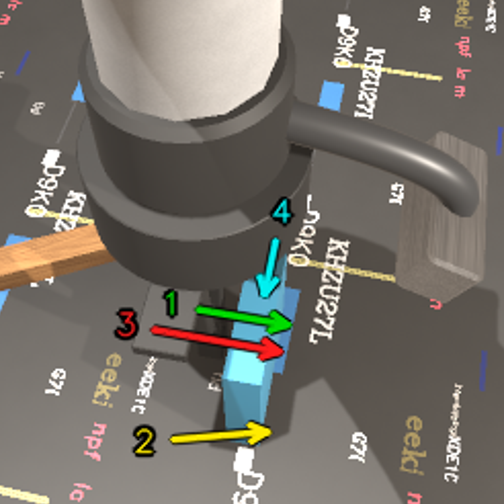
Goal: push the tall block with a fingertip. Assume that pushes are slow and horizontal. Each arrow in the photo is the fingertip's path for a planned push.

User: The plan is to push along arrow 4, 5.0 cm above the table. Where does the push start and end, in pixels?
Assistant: From (275, 241) to (264, 294)

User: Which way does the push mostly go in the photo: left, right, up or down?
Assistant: down

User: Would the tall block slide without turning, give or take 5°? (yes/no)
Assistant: yes
